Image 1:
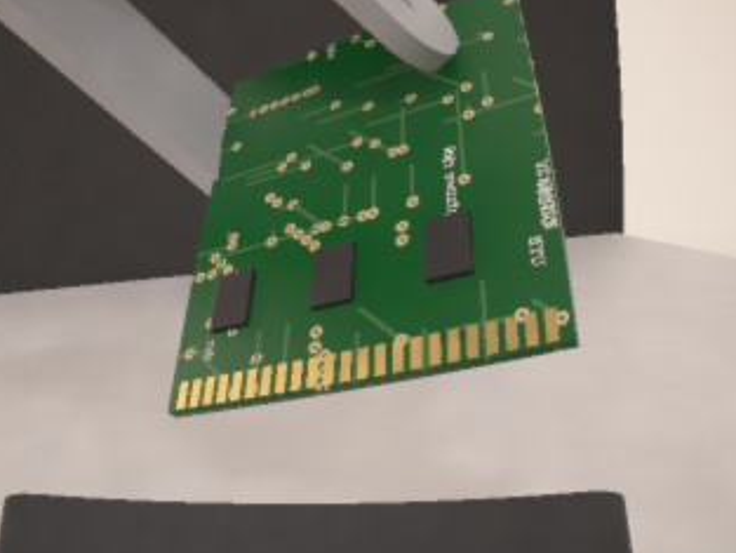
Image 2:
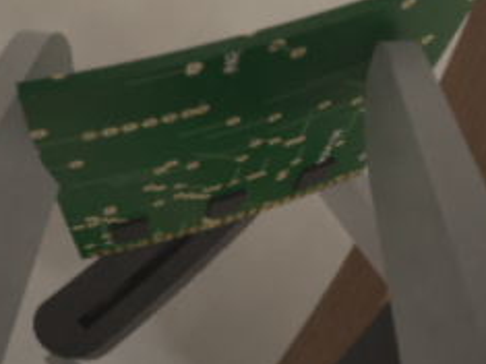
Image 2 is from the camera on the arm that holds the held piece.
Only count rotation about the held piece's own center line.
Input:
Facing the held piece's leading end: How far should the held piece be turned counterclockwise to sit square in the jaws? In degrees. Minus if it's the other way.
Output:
23
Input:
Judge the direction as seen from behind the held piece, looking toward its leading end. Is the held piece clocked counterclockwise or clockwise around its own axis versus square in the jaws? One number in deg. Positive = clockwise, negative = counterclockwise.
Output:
-23
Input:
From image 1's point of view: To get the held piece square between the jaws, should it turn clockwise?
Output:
No
